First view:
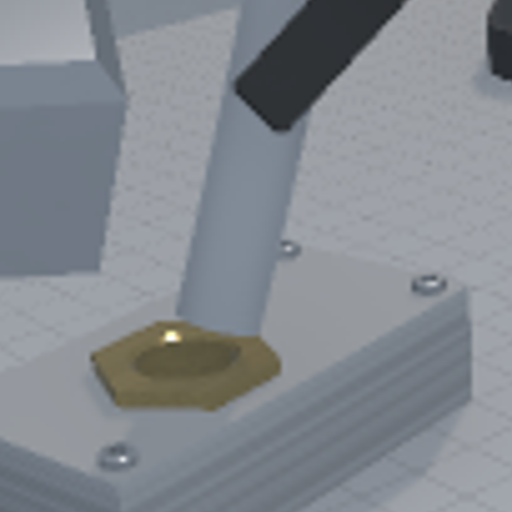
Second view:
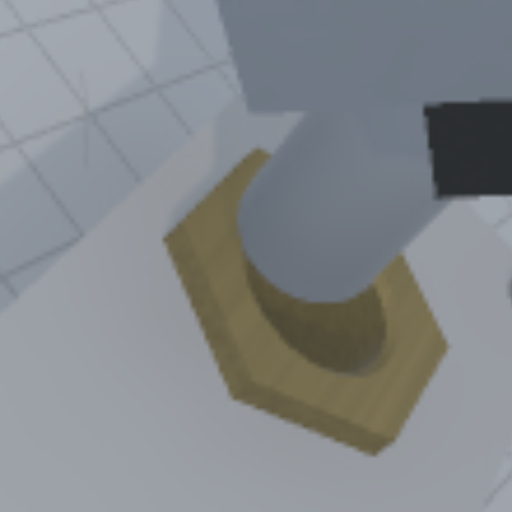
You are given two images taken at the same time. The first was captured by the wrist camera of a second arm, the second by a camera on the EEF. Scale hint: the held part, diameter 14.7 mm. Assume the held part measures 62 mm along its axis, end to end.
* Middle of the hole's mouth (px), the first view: [184, 355]
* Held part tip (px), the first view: [217, 321]
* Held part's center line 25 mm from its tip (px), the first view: [250, 176]
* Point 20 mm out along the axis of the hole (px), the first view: [174, 244]
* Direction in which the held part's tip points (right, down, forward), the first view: [-0.17, 0.96, 0.21]
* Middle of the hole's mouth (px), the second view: [322, 287]
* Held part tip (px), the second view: [312, 230]
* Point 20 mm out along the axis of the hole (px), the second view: [458, 174]
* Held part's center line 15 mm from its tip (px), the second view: [379, 153]
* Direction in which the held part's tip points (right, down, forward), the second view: [-0.48, 0.55, 0.69]
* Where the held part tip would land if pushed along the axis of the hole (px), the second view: [271, 265]
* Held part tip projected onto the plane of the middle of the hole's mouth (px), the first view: [220, 355]

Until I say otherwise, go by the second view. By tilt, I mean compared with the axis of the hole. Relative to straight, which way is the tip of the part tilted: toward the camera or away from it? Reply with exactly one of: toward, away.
away

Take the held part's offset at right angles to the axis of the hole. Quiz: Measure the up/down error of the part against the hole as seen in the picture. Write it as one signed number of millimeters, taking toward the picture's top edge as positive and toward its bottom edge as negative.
+4.8 mm

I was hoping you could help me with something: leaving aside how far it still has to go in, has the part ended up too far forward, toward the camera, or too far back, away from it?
forward

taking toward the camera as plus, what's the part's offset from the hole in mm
+4.0 mm

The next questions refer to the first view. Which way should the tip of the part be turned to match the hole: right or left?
Right

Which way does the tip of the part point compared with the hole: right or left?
Left

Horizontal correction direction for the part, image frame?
left

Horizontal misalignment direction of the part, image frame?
right
